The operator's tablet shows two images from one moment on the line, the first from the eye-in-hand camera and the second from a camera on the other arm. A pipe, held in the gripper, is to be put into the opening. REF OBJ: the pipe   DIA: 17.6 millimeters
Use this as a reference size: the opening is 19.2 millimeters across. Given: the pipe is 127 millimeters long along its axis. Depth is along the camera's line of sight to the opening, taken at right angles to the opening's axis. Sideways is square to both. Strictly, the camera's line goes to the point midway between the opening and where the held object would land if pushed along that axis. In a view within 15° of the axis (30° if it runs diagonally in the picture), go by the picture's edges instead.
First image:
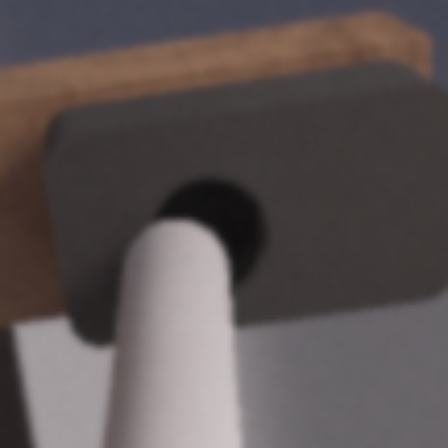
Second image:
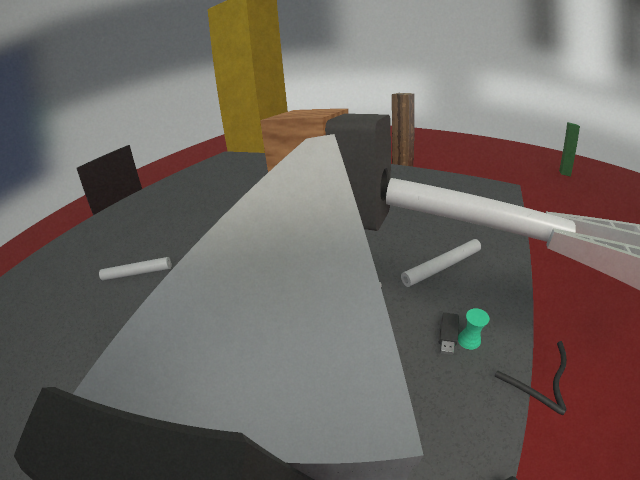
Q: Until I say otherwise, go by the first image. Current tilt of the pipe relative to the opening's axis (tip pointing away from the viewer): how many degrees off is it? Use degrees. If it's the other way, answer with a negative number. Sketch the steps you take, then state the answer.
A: Tip at [175, 274]
50 mm back along its center line: [172, 383]
If it were straight, that would be at [203, 370]
The difference has a component of 2.0 px away from the viewer
At about 6.86 px/mm, that's 2.0 / 6.86 = 0.3 mm
Its rear end leans asin(0.3 / 50) = 0° that way
Answer: 0
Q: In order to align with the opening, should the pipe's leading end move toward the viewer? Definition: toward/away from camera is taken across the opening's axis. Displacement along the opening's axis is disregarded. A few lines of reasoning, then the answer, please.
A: The first image: tip at [175, 274], opening at [207, 239]
The second image: tip at [389, 191], opening at [384, 184]
Let g be the gap along the axis, d the offset away from the first image's camera, and s the offset to the right in the first image
s ≈ -7.1 mm
In the first image it looks 2.9 mm out along the axis: 0.26 g + 0.97 d + 0.05 s = 2.9
In the second image it looks 3.4 mm out along the axis: 0.97 g + 0.19 d - 0.14 s = 3.4
Solving: g = 1.9 mm, d = 2.8 mm
Answer: yes
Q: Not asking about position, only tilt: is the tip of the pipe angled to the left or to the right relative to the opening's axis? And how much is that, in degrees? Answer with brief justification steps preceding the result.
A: Tip at [175, 274]
50 mm back along its center line: [172, 383]
If it were straight, that would be at [203, 370]
The difference has a component of 33.5 px to the left
At about 7.17 px/mm, that's 33.5 / 7.17 = 4.7 mm
Its rear end leans asin(4.7 / 50) = 5° that way, so its tip points to the right
Answer: 5° right
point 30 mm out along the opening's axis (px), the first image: [227, 288]
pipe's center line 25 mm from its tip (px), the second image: [426, 198]
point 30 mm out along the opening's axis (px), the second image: [431, 190]
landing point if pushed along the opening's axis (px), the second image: [386, 190]
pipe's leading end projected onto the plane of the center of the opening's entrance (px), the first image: [174, 271]
